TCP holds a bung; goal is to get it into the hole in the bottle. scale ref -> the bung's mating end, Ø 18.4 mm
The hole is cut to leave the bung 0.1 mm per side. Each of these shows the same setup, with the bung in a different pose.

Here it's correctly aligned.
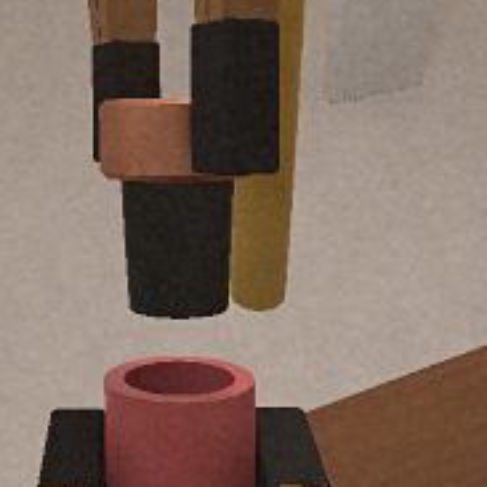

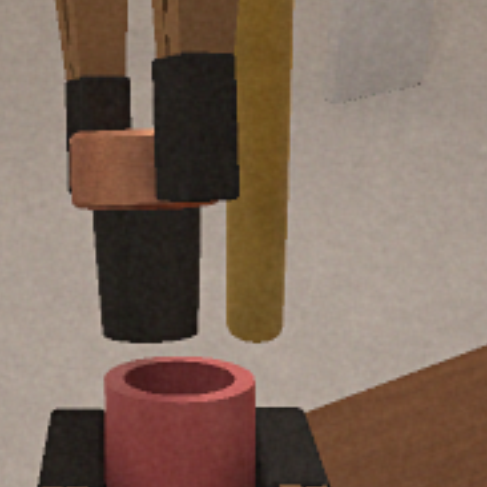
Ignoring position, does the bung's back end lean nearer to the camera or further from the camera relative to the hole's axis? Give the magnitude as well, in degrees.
2.4° further

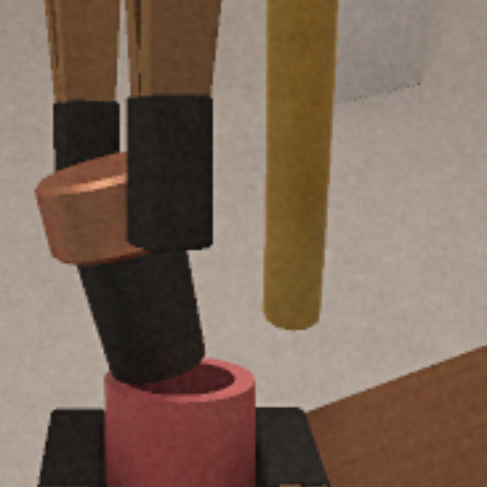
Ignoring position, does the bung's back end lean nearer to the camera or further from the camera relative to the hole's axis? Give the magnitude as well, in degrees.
6.8° nearer
